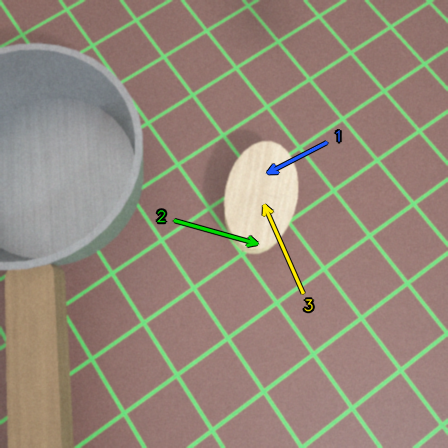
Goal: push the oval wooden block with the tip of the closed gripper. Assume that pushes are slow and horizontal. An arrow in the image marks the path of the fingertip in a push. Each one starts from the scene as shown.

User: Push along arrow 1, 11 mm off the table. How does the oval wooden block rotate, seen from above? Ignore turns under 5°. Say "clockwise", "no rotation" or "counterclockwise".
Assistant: counterclockwise

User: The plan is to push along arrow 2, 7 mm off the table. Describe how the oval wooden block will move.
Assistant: It slides, and turns counterclockwise by about 50° (seen from above).
